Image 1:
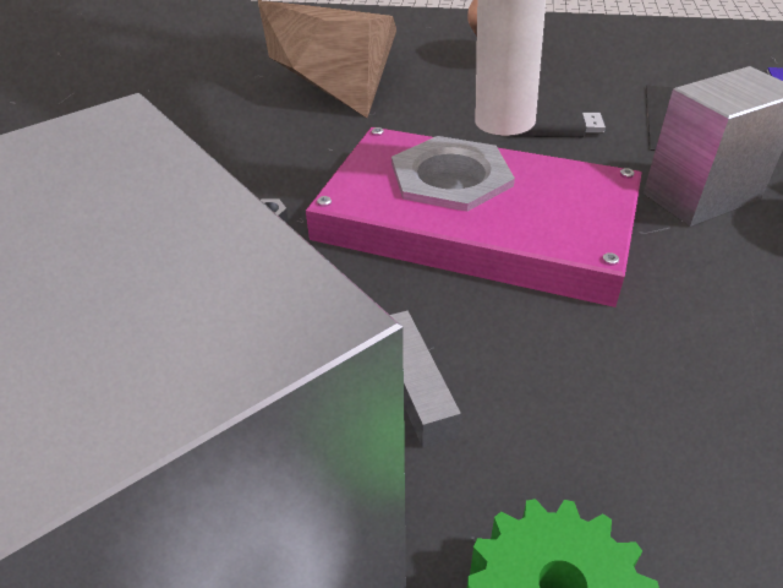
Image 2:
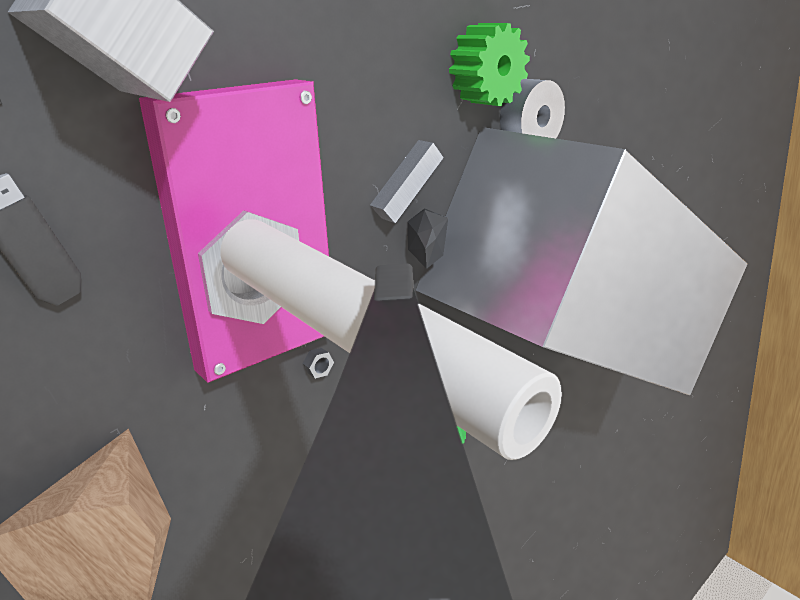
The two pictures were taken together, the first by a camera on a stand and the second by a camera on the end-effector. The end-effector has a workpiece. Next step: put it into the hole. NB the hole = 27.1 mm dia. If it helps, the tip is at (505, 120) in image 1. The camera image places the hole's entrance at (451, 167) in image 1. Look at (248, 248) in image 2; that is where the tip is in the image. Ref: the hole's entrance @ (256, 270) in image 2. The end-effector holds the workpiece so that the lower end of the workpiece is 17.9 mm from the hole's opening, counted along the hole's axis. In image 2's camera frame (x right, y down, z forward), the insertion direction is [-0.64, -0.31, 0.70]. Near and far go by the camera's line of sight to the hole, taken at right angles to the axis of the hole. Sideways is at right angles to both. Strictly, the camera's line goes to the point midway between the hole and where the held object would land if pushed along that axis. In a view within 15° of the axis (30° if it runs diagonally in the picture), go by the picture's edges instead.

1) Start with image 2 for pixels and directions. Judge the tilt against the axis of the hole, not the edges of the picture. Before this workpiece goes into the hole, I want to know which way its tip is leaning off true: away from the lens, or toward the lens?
Toward the lens

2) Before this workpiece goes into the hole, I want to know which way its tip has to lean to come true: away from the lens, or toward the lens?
Away from the lens

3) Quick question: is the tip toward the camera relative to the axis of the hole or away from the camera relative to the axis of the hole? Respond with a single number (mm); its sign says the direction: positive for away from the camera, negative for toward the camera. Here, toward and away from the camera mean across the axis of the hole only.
-19

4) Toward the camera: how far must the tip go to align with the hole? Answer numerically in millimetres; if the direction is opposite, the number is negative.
-19

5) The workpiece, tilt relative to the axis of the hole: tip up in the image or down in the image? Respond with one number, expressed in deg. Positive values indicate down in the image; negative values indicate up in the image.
-2

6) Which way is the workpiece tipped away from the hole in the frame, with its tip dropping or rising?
rising

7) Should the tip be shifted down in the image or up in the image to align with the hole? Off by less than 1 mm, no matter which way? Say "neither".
down

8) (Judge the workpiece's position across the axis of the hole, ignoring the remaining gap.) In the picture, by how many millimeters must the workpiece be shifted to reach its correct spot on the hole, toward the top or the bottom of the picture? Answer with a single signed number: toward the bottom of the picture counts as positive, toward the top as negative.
+6 mm
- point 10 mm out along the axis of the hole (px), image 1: (452, 144)
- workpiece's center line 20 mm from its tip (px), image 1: (507, 69)
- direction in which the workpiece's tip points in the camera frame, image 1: [0.07, 0.74, 0.67]
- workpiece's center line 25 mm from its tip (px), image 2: (283, 269)
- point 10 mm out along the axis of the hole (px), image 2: (268, 277)
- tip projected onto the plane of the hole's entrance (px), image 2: (226, 237)
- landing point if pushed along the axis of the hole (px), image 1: (500, 161)
